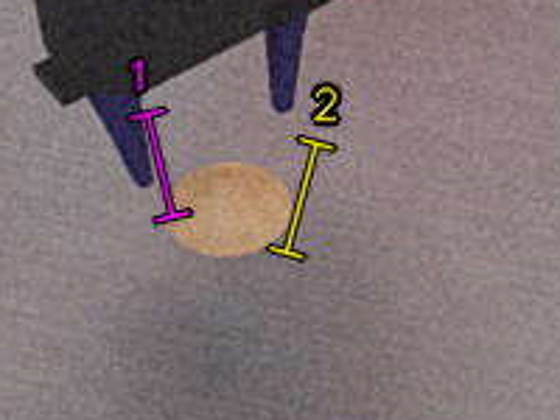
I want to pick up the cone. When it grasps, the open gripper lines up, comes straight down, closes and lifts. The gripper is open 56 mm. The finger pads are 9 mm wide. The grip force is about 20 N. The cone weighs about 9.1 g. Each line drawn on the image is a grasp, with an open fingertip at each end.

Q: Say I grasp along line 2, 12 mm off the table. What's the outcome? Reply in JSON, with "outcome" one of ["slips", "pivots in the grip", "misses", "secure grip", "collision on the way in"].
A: {"outcome": "misses"}
